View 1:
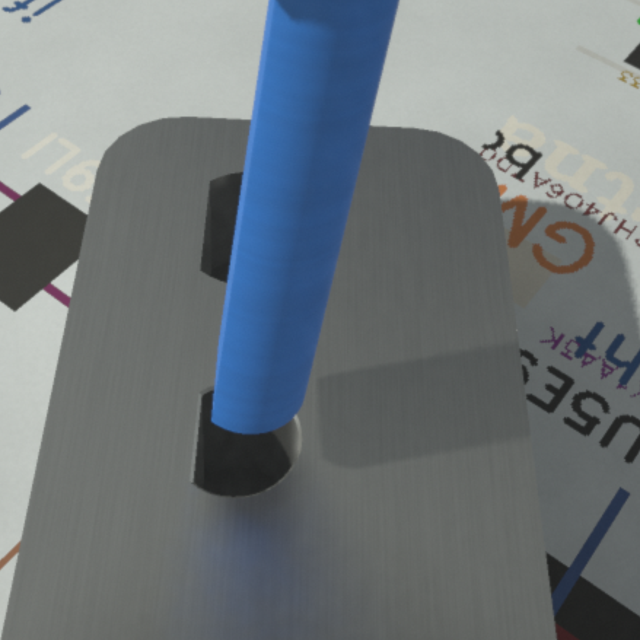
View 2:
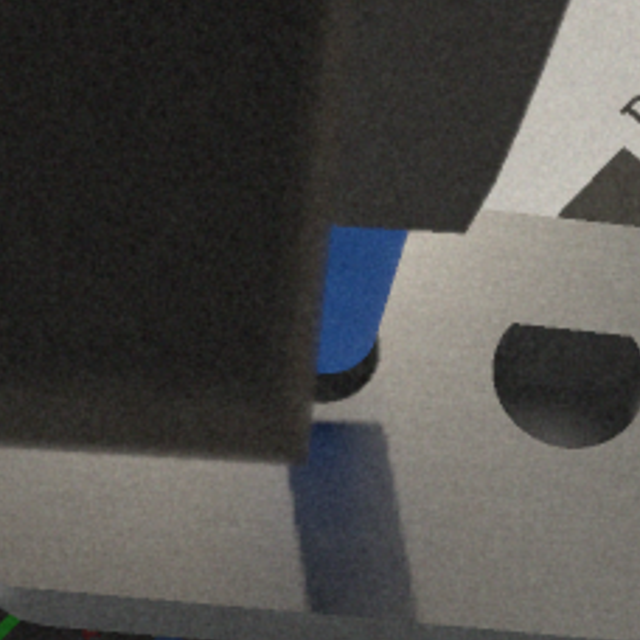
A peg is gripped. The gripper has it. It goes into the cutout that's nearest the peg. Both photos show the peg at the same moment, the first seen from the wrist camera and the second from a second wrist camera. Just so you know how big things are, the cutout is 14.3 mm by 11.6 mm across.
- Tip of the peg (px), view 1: [248, 383]
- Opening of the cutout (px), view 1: [236, 437]
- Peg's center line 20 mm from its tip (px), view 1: [270, 260]
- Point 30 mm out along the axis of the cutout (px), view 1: [237, 273]
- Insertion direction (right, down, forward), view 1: [-0.06, 0.70, 0.71]
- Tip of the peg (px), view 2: [325, 322]
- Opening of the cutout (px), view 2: [321, 347]
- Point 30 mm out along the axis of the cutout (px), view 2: [325, 234]
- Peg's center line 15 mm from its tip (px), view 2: [333, 277]
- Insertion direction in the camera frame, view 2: [-0.12, 0.25, 0.96]
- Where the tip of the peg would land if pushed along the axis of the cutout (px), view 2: [323, 356]
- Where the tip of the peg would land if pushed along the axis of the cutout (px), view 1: [247, 434]

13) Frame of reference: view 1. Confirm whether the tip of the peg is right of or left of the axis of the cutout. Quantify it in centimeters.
0.12 cm right

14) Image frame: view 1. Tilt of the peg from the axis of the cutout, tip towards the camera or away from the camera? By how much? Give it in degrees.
2.8° towards

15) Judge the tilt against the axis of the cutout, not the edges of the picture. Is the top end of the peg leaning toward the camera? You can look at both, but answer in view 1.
No

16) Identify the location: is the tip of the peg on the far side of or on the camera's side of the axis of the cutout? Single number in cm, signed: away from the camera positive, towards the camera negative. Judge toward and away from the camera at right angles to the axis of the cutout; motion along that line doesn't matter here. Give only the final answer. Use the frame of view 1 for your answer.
0.03

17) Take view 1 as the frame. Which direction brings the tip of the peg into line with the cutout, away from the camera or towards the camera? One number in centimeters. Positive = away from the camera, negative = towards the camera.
-0.03

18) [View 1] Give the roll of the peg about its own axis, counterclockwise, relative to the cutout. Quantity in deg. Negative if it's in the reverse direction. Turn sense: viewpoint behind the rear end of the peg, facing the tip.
0.0

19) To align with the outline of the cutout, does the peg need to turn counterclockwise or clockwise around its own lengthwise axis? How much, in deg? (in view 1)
0.0°

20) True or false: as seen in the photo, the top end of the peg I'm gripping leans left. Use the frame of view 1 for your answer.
False

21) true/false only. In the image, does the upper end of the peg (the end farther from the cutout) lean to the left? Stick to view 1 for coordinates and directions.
false

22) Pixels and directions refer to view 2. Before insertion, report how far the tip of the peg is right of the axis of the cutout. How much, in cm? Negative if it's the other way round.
0.03
